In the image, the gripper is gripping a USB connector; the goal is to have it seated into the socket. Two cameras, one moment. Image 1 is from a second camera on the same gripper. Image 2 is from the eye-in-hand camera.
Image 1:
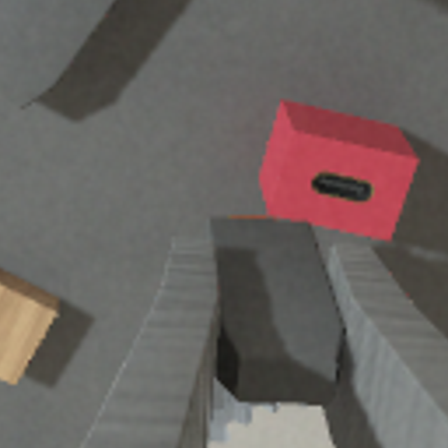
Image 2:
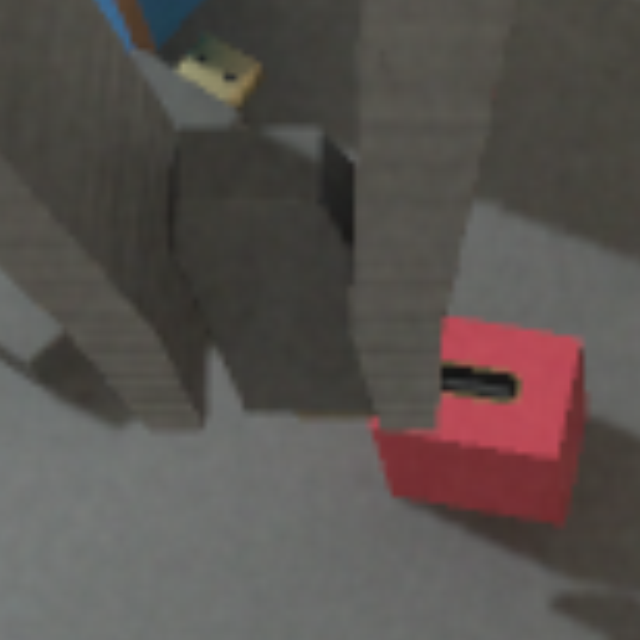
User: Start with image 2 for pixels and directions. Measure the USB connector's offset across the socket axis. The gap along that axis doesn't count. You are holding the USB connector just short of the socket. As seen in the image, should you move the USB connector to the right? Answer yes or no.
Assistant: Yes

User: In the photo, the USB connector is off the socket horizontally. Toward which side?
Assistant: The left side

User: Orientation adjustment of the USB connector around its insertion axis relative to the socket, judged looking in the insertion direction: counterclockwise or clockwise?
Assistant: clockwise

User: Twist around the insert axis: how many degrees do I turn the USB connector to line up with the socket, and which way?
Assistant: 10.3°, clockwise

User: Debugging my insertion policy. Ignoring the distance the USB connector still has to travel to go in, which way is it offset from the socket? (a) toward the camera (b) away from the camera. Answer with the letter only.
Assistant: a

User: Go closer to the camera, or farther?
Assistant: Farther.

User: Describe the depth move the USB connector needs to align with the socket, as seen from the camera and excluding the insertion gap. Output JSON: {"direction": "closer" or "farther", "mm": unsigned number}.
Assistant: {"direction": "farther", "mm": 1.0}

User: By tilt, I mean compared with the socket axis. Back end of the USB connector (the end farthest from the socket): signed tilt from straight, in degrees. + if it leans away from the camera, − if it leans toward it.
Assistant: -2.1°
